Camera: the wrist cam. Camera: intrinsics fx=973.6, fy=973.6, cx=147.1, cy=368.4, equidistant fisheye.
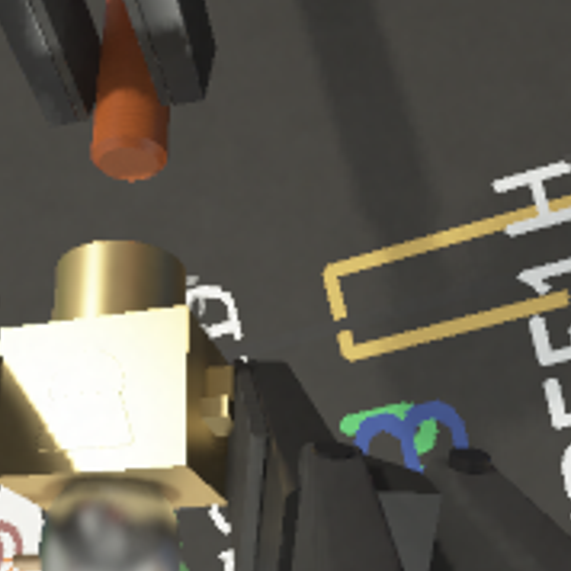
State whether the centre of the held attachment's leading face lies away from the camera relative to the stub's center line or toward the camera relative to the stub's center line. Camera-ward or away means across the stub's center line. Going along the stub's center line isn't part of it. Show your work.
Leading end at (121, 270), stub at (128, 164)
Gap along the axis ≈ 29.9 mm
Pushed straight on, it lands at (131, 119)
Its miss has a component of 45.0 px toward the camera
Scale that way ≈ 3.14 px/mm
Offset = 45.0 / 3.14 = 14.3 mm
Answer: Toward
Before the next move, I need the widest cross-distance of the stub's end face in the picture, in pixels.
60 px
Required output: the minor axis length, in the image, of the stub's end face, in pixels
33 px
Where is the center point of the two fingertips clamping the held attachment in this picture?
(117, 417)
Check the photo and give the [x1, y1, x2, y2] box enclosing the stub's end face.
[99, 147, 158, 180]
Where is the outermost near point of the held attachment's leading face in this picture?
(123, 239)
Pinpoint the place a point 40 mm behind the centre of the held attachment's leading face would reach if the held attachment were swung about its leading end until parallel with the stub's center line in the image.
(105, 516)
